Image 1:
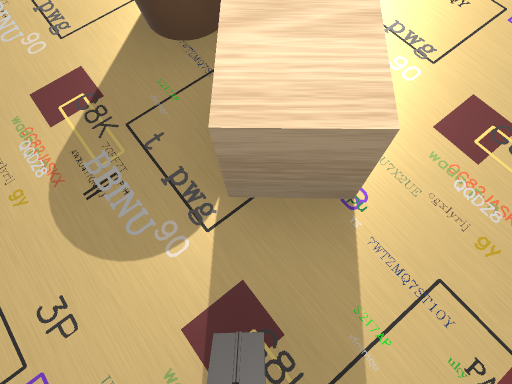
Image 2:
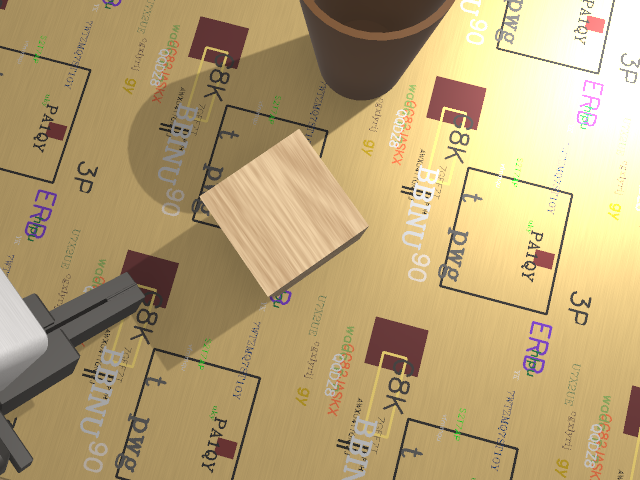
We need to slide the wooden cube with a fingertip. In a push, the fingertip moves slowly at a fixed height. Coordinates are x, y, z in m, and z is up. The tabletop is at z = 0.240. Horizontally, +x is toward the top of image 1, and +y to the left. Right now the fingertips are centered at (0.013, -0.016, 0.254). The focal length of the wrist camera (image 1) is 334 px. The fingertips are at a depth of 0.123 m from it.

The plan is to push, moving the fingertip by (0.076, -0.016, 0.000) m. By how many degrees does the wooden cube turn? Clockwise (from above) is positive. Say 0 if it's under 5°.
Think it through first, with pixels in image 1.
The push goes from (240, 352) to (279, 167).
In image 1, it goes mostly up.
The center of mass is at (294, 107). Projected to the push's height, it's at (292, 128).
The push's line passes through the center of mass.
Pushing up, through the center of mass, slides it with almost no turn.
Answer: 0

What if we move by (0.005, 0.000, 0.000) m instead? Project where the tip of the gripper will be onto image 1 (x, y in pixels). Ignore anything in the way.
(240, 338)

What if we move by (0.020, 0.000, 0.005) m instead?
(240, 293)
